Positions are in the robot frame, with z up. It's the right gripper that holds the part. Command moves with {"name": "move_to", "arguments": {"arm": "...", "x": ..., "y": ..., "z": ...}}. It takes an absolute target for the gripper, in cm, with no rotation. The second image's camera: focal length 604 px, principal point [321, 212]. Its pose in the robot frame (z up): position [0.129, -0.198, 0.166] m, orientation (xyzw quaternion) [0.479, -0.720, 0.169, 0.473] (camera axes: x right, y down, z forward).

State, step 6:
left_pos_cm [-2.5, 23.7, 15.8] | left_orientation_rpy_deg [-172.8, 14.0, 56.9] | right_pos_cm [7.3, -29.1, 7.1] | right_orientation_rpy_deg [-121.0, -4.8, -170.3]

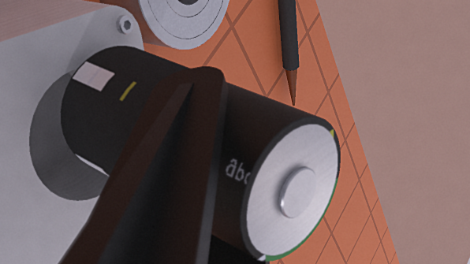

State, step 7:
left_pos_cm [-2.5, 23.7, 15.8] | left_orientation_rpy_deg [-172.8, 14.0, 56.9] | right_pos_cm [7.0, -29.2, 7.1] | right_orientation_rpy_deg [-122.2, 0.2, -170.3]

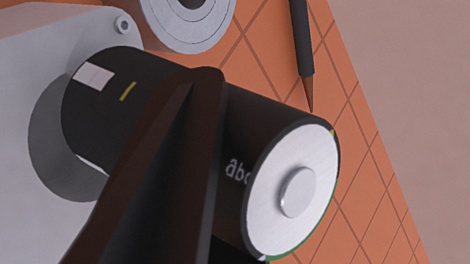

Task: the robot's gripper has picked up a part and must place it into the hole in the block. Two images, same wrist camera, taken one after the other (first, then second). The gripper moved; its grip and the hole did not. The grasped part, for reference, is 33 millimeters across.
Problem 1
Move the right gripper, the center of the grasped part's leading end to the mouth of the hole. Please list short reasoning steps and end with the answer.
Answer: Now at [7.0, -29.2, 7.1]
Move by [-0.5, 0.8, -0.4]
x: 7.0 - 0.5 = 6.5
y: -29.2 + 0.8 = -28.4
z: 7.1 - 0.4 = 6.7
Final answer: {"name": "move_to", "arguments": {"arm": "right", "x": 6.5, "y": -28.4, "z": 6.7}}
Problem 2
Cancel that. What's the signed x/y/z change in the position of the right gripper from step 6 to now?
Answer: [-0.3, -0.1, 0.0]
